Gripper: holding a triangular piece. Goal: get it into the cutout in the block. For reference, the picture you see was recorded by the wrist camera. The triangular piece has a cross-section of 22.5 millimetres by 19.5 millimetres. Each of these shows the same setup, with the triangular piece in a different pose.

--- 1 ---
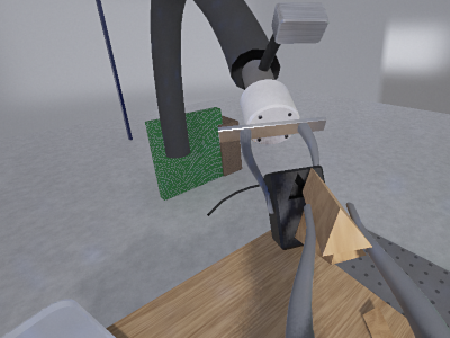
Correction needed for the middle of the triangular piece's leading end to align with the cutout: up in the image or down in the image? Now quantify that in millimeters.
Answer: down, 6.1 mm

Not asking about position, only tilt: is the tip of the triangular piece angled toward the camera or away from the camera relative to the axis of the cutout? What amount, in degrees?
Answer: away, 12°

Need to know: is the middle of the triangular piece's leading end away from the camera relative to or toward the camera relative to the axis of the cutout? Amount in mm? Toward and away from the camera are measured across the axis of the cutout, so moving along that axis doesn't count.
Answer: away, 10.2 mm
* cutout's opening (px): (300, 189)

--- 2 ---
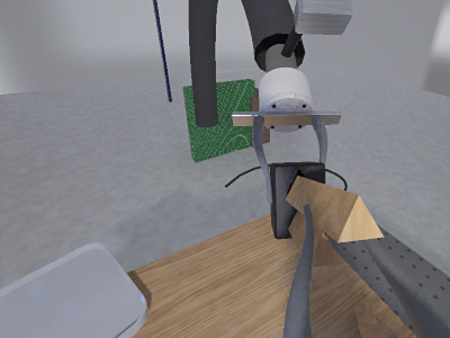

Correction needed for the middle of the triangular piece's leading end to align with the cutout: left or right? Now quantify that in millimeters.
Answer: right, 3.0 mm

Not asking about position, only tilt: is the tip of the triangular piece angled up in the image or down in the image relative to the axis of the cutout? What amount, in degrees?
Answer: 0°

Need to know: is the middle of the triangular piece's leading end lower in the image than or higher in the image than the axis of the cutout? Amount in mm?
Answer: lower, 4.6 mm
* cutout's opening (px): (299, 184)

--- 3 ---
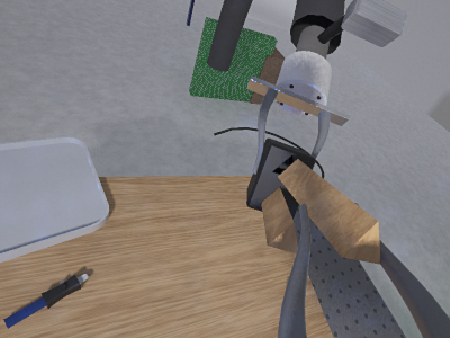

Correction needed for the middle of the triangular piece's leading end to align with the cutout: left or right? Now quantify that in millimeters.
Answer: left, 0.7 mm

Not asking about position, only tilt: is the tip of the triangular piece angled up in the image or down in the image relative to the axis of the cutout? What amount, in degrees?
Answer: up, 4°

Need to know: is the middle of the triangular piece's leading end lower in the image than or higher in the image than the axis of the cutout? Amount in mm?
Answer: higher, 2.3 mm
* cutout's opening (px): (287, 168)

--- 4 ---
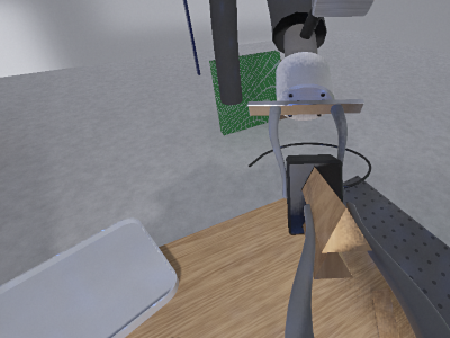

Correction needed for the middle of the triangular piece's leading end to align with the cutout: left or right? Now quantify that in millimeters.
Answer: 0.0 mm

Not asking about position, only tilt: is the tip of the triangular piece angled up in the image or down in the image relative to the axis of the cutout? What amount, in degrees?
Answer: 0°

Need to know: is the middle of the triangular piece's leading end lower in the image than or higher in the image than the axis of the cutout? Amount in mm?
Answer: 0.0 mm
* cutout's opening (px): (315, 182)

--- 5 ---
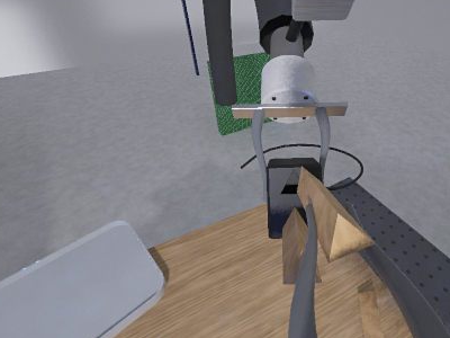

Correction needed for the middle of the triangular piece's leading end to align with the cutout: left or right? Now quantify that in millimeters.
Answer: left, 10.5 mm

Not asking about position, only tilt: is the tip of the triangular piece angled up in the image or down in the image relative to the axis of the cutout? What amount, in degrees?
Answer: up, 2°

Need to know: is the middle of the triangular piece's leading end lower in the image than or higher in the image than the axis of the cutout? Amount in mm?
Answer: higher, 5.0 mm
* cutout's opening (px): (294, 185)

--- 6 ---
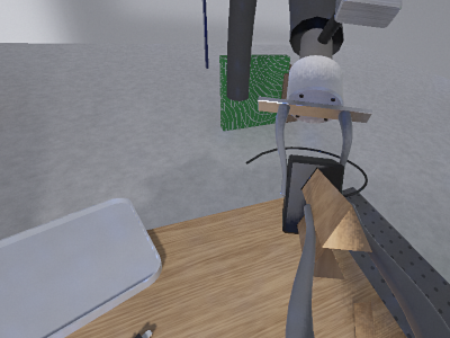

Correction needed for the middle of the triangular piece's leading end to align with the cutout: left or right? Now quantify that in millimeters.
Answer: left, 0.2 mm

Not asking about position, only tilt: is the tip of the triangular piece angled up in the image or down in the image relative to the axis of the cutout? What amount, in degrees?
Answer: 0°

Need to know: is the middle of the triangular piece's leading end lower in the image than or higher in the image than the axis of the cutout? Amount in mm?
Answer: lower, 0.1 mm
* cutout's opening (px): (315, 183)
